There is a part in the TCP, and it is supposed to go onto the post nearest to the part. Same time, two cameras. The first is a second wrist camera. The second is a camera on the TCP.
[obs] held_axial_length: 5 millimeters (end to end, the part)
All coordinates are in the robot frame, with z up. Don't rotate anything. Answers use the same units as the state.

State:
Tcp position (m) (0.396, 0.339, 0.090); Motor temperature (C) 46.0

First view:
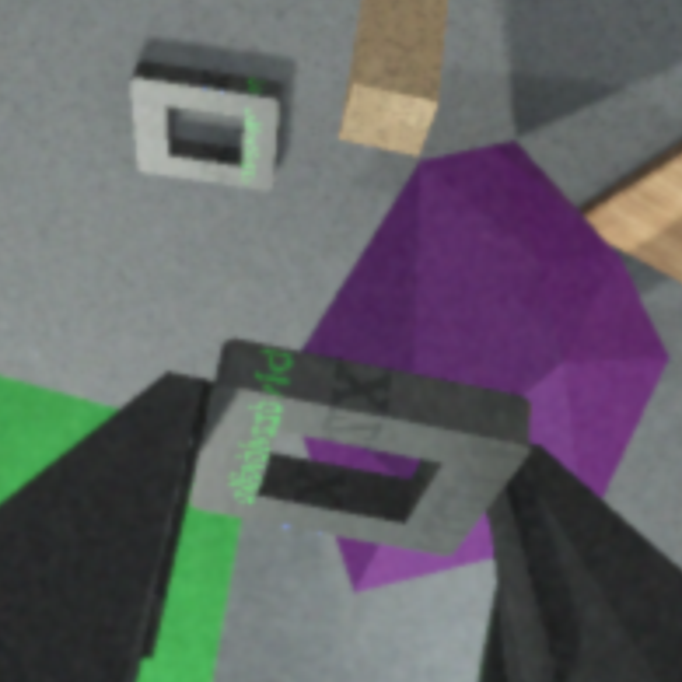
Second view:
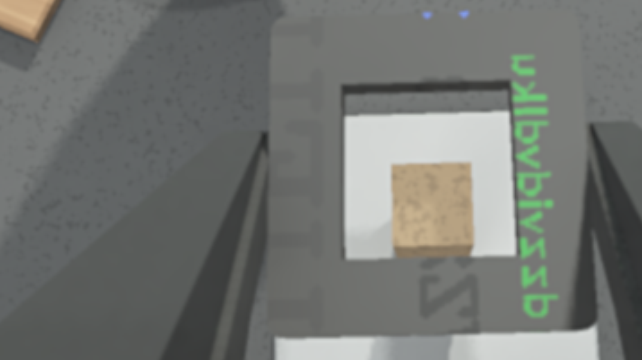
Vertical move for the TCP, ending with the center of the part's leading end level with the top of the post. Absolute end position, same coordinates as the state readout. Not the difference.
(0.396, 0.339, 0.051)

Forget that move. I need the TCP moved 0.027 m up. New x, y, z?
(0.396, 0.339, 0.117)
